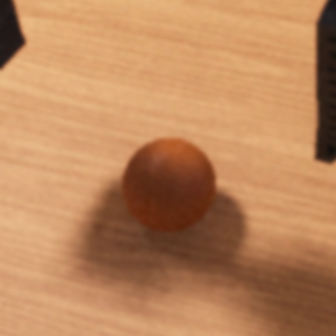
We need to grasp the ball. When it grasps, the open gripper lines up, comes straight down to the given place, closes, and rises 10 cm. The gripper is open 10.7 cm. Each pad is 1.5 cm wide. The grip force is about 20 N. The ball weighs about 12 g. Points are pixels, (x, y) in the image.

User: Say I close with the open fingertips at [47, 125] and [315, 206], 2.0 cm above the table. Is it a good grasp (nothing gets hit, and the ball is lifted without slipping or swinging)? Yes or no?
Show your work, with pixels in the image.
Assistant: Way in: clear.
The fingers overlap it by 1.4 cm from their tips.
Width at the pads: 3.2 cm
Once gripped, the pads press on it about 10° from head-on.
Weight: about 12 g
Center of mass: [169, 184], 0.7 cm horizontally from the middle of where it's gripped
The pads can hold that.
Answer: Yes
